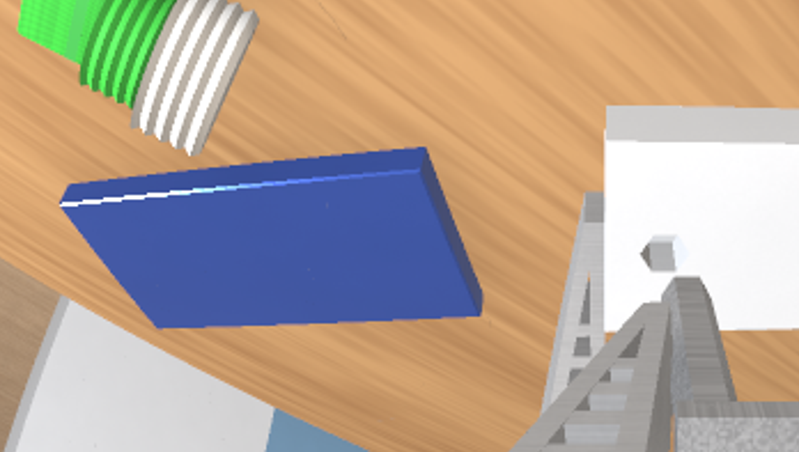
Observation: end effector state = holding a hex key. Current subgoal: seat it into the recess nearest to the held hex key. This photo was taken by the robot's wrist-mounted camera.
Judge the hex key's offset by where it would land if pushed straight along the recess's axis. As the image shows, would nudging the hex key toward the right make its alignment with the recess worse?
Yes
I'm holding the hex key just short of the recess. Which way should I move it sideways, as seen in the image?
Left.
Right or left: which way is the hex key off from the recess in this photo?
It's off to the right.
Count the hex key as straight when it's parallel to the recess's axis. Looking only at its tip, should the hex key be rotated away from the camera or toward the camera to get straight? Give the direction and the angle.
Toward the camera, 16°
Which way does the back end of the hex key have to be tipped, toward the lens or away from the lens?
Away from the lens
